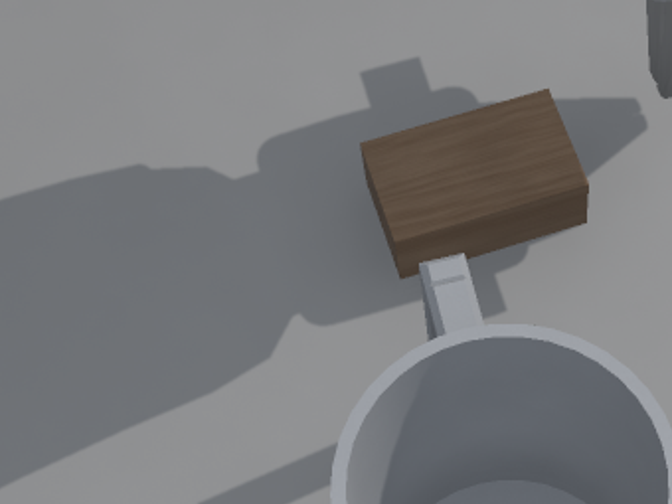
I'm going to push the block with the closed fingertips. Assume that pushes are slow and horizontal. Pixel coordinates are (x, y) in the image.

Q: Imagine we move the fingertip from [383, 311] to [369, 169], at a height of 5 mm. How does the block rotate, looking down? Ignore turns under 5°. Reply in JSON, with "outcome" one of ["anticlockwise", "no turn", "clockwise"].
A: {"outcome": "clockwise"}
